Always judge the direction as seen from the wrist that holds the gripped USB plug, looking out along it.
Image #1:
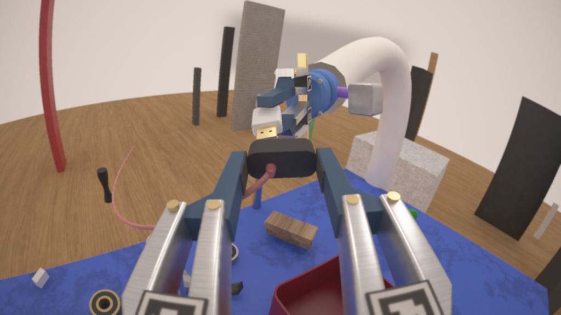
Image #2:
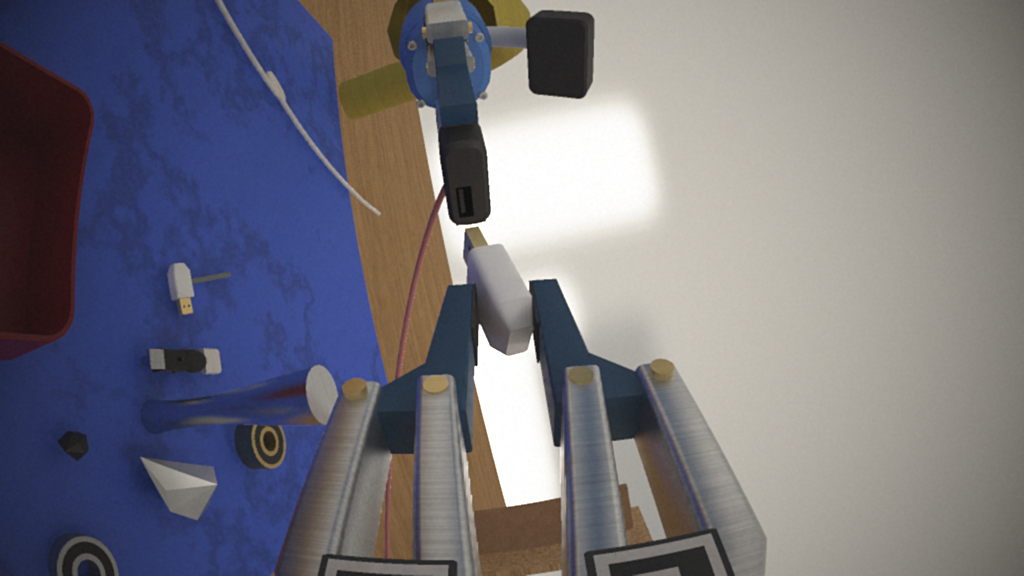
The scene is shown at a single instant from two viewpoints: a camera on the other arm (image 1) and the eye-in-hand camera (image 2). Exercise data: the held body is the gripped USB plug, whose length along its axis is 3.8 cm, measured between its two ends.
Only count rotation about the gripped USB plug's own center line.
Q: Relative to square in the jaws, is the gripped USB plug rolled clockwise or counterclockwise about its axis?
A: clockwise
